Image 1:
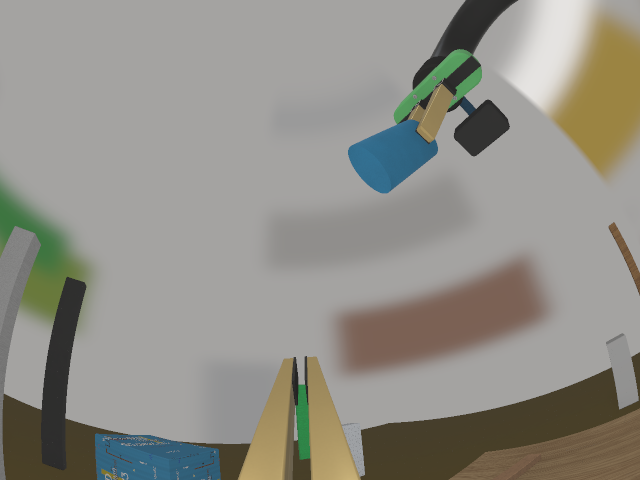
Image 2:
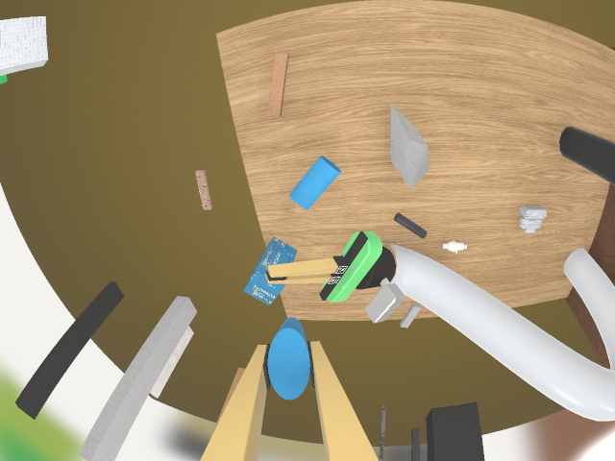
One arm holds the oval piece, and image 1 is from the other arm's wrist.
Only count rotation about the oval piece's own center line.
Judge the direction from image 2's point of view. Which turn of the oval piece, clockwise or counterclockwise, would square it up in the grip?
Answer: Counterclockwise

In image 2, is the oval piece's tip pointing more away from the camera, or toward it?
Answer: Away
